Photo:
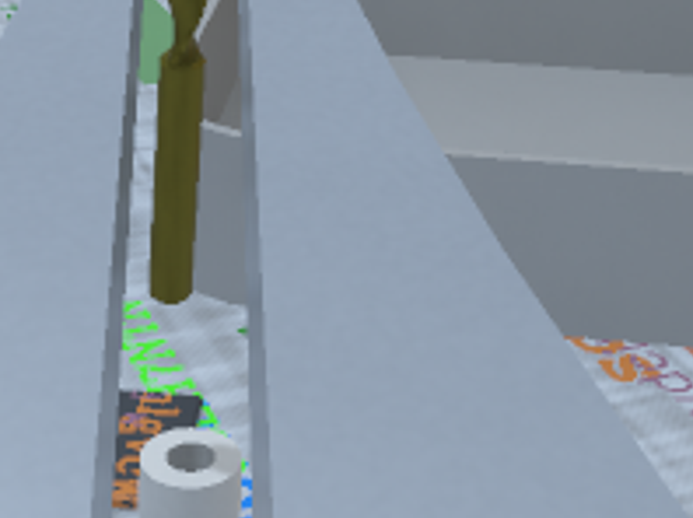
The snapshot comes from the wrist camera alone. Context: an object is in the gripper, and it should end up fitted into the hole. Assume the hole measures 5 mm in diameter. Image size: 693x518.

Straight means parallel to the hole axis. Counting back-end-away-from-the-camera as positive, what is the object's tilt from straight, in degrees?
-9 degrees

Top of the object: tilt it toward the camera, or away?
Away

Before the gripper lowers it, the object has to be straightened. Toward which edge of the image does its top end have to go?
Left

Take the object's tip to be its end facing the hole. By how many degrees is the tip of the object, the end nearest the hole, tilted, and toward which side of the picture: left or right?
2° to the left

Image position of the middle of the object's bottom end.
(170, 293)

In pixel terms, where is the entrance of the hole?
(190, 457)

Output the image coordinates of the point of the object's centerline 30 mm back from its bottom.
(184, 18)

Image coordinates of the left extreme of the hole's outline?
(165, 457)

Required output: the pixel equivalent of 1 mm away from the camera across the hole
5.9

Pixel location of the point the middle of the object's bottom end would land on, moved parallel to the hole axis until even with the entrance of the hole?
(167, 456)
